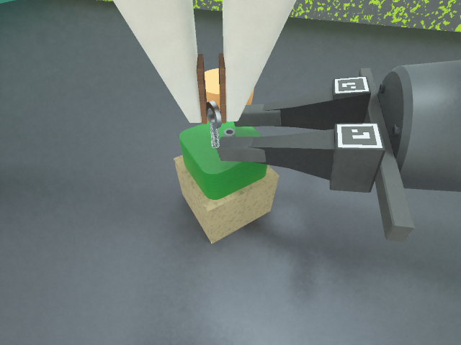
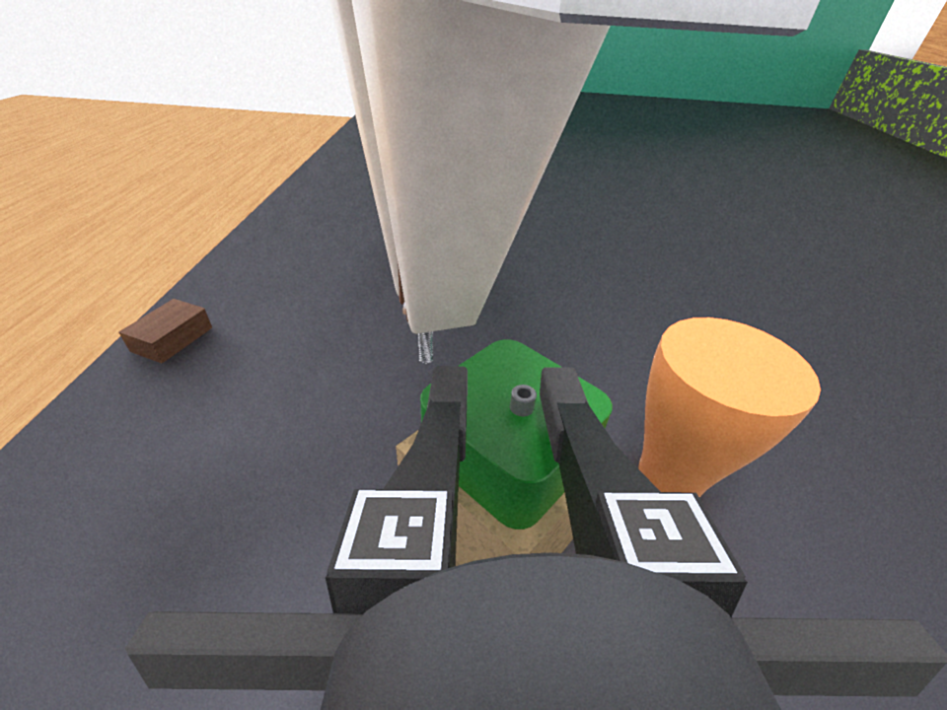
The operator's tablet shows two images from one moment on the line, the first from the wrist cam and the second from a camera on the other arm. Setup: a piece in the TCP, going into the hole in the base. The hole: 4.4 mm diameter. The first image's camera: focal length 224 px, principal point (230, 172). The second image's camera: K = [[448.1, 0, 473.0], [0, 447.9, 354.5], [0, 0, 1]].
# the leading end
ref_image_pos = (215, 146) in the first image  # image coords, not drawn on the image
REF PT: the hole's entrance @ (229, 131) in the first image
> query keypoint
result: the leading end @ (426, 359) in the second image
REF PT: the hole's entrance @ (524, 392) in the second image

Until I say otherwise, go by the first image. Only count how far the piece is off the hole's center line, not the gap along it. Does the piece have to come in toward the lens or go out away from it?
out

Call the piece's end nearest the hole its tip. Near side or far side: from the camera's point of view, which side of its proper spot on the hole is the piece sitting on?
Near side

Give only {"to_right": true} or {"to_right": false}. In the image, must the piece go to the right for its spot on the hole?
{"to_right": true}

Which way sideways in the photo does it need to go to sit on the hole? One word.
right
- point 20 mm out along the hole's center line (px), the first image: (229, 103)
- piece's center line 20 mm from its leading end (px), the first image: (213, 112)
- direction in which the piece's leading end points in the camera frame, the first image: [-0.01, 0.68, 0.74]
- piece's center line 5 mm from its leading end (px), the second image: (425, 345)
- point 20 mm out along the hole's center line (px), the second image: (533, 342)
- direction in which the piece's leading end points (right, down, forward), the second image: [-0.05, 0.76, 0.65]
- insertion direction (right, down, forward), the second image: [-0.05, 0.76, 0.65]
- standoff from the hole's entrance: 13 mm
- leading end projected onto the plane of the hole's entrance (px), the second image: (427, 390)
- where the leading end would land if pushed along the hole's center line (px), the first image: (216, 163)

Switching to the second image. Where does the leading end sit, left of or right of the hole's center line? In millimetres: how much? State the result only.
left, 30 mm

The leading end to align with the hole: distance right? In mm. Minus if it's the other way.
30
